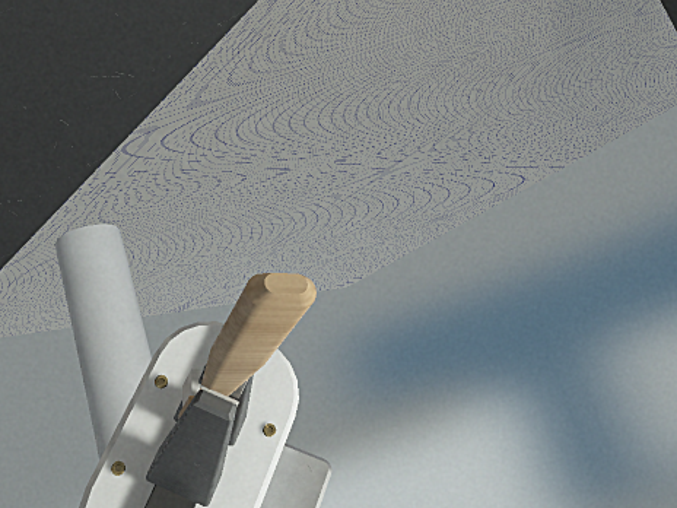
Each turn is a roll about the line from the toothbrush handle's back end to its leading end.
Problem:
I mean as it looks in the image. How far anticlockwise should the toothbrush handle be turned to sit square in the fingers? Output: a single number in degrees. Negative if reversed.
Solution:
-25
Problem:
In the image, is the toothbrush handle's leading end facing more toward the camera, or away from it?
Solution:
toward
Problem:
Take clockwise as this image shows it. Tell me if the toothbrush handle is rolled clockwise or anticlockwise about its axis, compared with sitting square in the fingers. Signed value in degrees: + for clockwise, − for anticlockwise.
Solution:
-25
